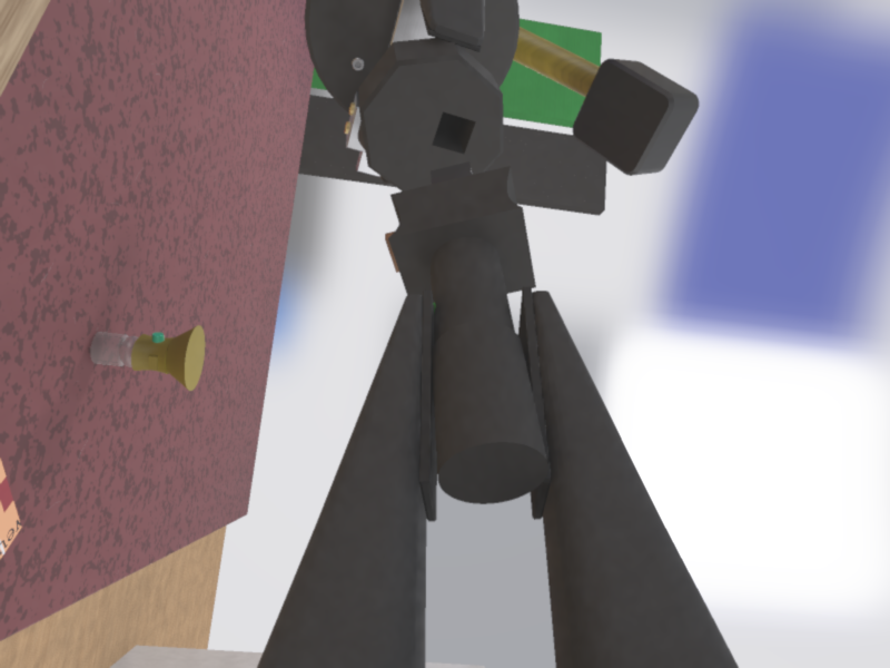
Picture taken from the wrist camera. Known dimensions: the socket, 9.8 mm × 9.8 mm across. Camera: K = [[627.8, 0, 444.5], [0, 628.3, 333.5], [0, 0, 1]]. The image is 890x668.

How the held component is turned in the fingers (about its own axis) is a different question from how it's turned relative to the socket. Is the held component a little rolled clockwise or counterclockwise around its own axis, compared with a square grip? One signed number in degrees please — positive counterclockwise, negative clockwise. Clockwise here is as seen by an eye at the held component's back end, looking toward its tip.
10.5

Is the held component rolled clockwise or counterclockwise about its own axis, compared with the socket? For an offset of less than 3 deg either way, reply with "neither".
counterclockwise

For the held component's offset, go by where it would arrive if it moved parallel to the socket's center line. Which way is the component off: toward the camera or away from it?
Toward the camera, 6 mm.

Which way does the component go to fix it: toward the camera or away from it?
Away from the camera, 6 mm.

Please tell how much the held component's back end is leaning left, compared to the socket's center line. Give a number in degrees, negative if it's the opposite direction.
3.7

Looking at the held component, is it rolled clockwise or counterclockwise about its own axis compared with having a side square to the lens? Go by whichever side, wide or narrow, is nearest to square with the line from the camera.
counterclockwise
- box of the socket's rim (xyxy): [431, 111, 476, 154]
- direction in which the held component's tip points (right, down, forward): [-0.05, -0.64, 0.77]
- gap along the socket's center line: 40 mm
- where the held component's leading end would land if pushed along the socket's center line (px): (435, 118)
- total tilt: 3.8 deg
